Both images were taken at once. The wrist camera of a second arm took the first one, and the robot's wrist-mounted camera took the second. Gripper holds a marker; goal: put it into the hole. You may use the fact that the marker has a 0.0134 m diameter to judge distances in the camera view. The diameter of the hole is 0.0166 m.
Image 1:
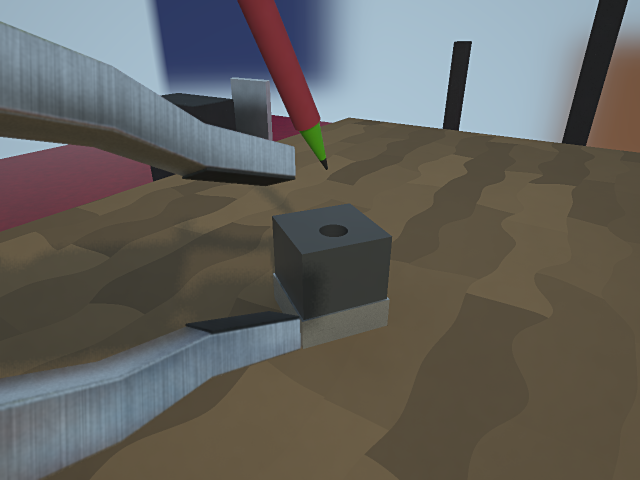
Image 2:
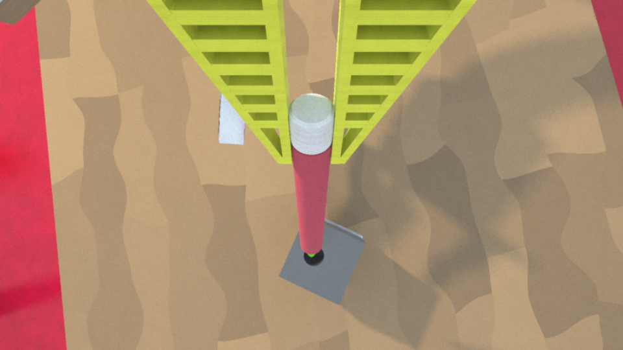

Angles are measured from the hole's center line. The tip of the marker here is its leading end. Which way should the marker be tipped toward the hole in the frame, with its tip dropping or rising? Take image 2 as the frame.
rising

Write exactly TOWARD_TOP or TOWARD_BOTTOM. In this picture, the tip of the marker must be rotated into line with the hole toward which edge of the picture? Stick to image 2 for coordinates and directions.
TOWARD_TOP

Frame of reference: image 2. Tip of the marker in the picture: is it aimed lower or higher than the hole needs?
lower

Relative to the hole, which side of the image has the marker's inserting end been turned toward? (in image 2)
Left

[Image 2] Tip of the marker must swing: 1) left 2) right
2

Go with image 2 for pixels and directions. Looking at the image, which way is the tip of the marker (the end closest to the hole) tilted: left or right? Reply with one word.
left

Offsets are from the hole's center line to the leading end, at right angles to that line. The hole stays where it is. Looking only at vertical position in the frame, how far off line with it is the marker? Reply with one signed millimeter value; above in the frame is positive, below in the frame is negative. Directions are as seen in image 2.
+5.2 mm
